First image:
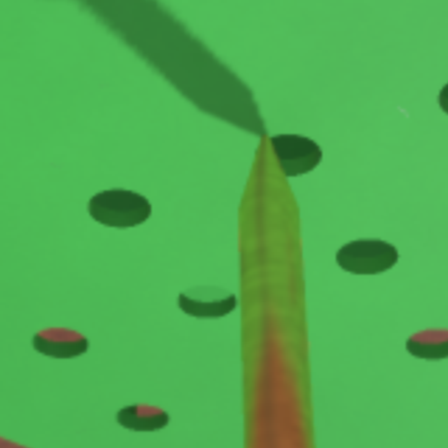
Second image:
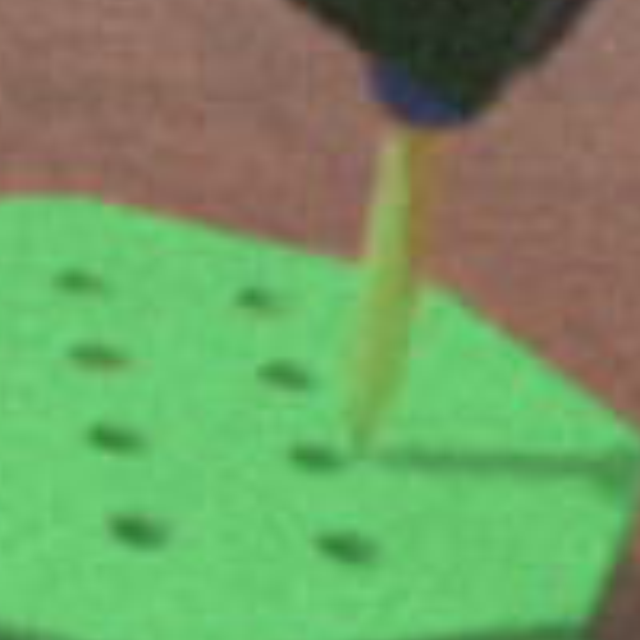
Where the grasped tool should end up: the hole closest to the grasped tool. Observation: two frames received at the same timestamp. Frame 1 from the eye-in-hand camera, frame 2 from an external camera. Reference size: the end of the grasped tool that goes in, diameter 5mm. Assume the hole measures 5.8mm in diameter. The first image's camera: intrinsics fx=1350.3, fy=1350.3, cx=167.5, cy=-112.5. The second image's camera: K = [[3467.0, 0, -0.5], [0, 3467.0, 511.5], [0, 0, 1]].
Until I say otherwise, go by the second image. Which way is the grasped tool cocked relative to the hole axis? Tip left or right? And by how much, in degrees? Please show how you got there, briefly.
Tip at [356, 457]
20 mm back along its center line: [399, 235]
If it were straight, that would be at [400, 235]
The difference has a component of 1.2 px left
At about 12.4 px/mm, that's 1.2 / 12.4 = 0.1 mm
Its rear end leans asin(0.1 / 20) = 0° that way
Answer: 0 degrees
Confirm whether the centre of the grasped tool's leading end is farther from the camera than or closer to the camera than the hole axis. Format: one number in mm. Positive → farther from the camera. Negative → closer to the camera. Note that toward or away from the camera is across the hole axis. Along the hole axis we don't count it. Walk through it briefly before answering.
The second image: tip at [356, 457], hole at [319, 458]
The first image: tip at [265, 137], hole at [288, 155]
Let g be the gap along the axis, d the offset away from the second image's camera, and s the offset to the right in the second image
s ≈ 3.0 mm
In the second image it looks 0.7 mm out along the axis: 0.92 g + 0.4 d = 0.7
In the first image it looks -1.9 mm across the axis (right is positive): -0.98 d - 0.18 s = -1.9
Solving: g = 0.2 mm, d = 1.4 mm
Answer: +1.4
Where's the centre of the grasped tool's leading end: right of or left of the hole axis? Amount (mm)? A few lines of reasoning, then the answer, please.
Tip at [356, 457], hole at [319, 458]
Gap along the axis ≈ 0.2 mm
Pushed straight in, it lands at [356, 458]
Its miss has a component of 36.2 px right
Scale that way ≈ 12.04 px/mm
Offset = 36.2 / 12.04 = 3.0 mm
Answer: 3.0 mm right
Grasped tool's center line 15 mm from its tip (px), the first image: [272, 293]
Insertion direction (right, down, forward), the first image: [0.03, -0.65, 0.76]
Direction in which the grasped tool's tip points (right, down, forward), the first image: [0.02, -0.65, 0.76]
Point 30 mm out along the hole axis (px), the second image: [384, 119]
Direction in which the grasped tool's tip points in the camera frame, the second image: [-0.13, 0.89, 0.44]
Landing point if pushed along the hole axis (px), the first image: [265, 136]
